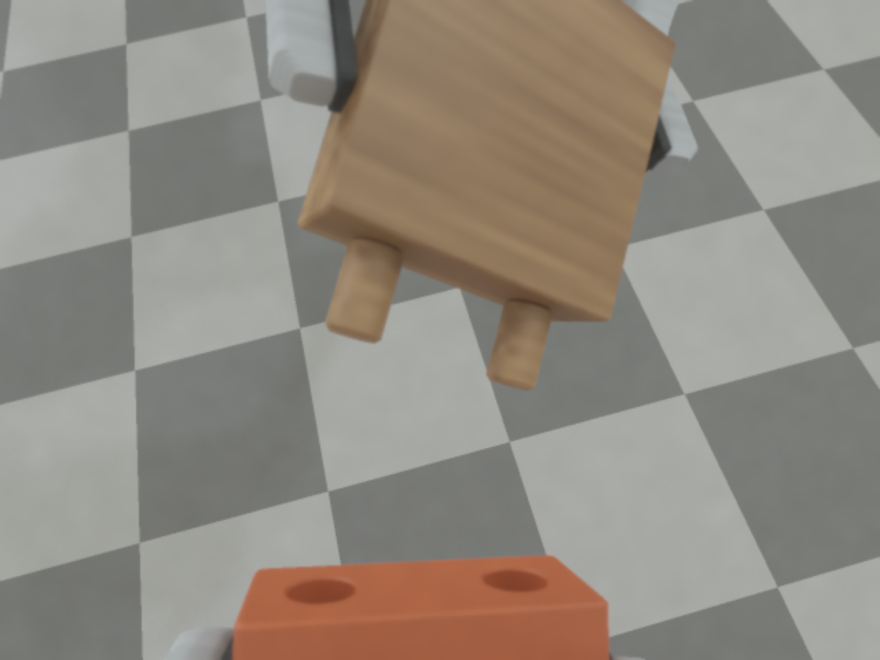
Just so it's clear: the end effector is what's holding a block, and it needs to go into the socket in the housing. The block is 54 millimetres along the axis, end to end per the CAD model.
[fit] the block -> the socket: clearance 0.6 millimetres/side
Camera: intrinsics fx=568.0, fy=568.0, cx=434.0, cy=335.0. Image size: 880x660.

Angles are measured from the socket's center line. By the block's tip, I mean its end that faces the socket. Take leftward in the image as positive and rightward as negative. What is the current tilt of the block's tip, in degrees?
14°

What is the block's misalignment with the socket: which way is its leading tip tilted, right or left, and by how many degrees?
Left, 14 degrees

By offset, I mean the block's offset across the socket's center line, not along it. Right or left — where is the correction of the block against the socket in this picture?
Left

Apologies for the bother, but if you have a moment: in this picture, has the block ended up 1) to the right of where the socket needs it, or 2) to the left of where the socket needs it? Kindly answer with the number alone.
1

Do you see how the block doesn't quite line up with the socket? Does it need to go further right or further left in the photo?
It needs to go further left.

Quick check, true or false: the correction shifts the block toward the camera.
True

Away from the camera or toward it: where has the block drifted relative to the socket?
Away from it

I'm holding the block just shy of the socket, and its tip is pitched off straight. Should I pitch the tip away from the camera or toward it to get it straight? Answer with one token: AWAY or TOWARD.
AWAY
